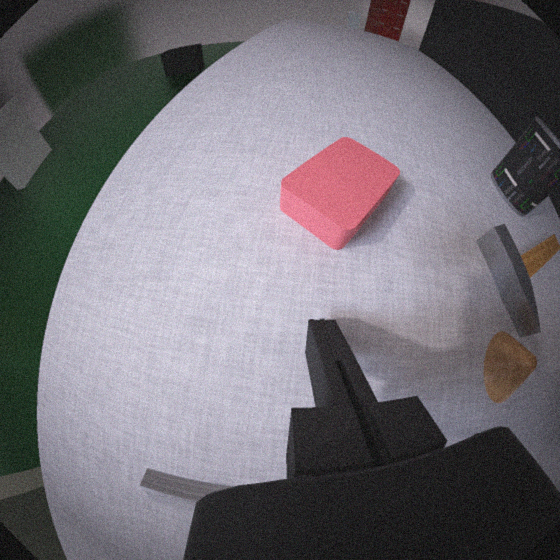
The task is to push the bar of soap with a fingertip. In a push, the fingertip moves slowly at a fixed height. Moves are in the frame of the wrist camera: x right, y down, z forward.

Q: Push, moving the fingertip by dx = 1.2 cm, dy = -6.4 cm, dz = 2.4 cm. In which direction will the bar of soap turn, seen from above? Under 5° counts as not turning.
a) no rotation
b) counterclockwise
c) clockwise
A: a
